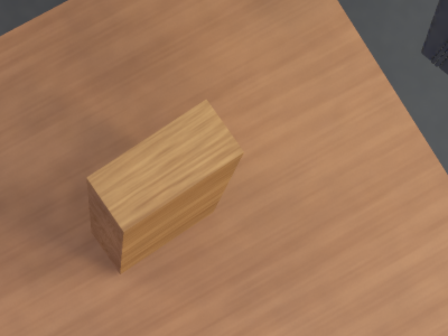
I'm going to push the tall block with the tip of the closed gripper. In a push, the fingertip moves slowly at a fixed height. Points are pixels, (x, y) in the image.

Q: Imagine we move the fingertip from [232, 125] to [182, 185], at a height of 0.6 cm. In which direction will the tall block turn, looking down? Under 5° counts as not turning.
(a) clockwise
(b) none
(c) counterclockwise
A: b
